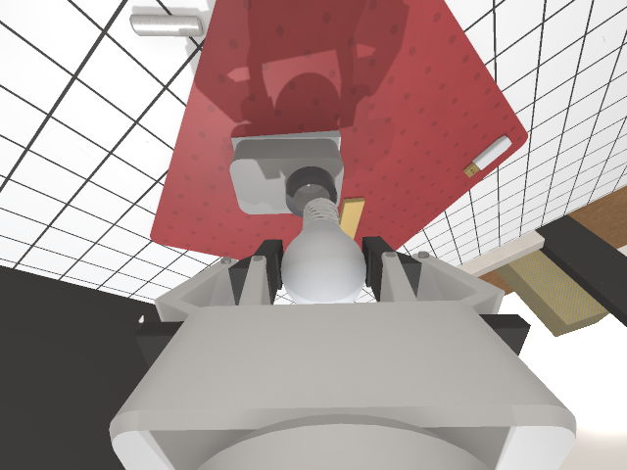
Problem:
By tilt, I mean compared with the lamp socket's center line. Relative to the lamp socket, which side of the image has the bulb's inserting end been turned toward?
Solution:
Right

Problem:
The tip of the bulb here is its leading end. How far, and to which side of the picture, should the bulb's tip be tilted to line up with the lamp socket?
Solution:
4° to the left

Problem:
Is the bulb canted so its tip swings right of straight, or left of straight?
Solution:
Right

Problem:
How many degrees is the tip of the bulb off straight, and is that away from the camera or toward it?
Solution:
6°, away from the camera

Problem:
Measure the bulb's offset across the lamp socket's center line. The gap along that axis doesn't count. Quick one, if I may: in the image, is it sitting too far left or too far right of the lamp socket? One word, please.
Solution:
right

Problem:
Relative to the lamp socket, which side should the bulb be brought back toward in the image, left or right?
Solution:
Left

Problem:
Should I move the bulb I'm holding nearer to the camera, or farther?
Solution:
I should move it nearer.

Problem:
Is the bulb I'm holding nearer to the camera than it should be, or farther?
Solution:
It's farther than it should be.

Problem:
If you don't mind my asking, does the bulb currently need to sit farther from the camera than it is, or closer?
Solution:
closer
